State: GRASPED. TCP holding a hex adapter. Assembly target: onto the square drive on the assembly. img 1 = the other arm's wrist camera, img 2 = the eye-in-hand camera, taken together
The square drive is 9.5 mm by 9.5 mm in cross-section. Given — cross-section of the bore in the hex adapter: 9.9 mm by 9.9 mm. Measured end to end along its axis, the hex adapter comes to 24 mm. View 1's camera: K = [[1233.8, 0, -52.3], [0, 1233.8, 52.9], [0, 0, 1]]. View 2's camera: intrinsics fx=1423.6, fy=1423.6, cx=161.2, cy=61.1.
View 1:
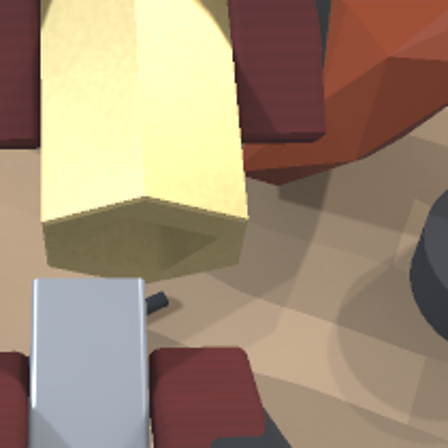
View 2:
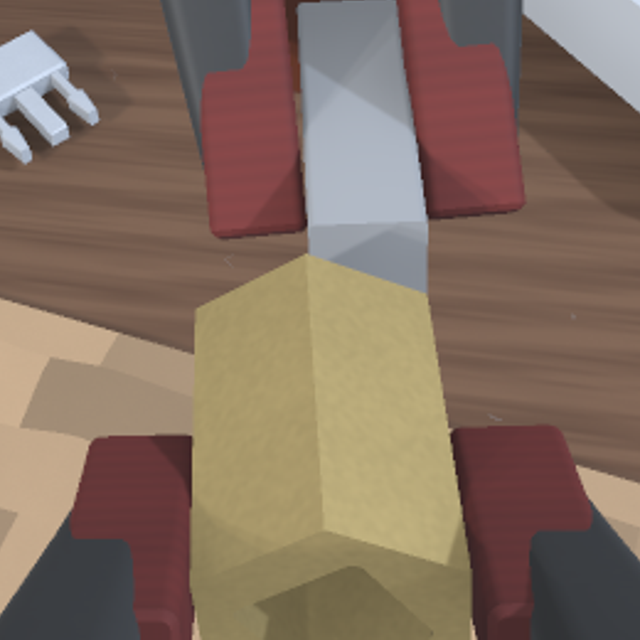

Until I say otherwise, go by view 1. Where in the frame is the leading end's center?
(143, 246)

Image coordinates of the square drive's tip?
(90, 300)

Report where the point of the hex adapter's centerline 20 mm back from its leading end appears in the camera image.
(133, 57)

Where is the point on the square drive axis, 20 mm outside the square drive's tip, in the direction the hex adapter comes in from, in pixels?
(88, 104)

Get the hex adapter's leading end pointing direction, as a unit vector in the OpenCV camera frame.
[-0.04, 0.86, -0.51]

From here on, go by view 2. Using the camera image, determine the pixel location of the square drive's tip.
(368, 263)

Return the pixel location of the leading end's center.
(314, 344)

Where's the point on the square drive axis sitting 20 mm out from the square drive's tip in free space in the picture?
(387, 475)

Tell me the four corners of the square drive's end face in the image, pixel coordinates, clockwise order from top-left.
(307, 225), (428, 220), (426, 300), (311, 304)

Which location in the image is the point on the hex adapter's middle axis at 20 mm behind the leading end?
(329, 565)

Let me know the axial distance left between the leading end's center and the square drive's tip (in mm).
6.2 mm

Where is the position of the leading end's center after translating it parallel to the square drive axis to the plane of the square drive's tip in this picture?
(311, 284)

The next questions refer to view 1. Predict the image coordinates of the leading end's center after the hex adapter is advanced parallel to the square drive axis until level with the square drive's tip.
(145, 310)

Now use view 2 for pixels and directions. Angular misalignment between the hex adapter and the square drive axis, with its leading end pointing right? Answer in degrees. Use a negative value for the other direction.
-0.9

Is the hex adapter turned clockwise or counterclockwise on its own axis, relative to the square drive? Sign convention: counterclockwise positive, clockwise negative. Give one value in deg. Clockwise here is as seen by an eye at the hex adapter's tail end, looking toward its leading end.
31.6

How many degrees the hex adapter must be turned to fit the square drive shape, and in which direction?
31.6° clockwise

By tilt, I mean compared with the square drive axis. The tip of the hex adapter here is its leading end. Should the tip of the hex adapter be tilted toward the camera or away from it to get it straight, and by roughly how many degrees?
Toward the camera, 2.9°

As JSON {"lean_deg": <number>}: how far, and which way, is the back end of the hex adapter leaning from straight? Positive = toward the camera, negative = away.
{"lean_deg": 2.9}

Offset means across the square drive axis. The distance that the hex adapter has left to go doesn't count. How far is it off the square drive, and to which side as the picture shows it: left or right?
4.8 mm to the left

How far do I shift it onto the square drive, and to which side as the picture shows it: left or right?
4.8 mm to the right
